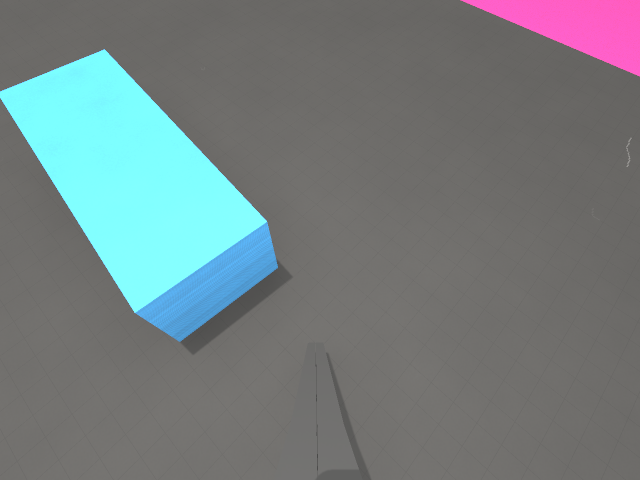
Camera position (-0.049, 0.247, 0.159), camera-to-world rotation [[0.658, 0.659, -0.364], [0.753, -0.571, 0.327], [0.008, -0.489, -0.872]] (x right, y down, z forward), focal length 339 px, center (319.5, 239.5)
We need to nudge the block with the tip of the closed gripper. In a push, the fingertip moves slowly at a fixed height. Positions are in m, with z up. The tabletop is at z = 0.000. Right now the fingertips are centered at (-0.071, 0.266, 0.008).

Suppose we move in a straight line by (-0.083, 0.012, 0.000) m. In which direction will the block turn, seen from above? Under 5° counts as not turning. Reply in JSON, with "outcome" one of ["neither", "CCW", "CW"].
{"outcome": "CCW"}

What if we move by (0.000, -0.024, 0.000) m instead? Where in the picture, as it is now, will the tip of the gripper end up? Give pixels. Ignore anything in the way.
(270, 393)
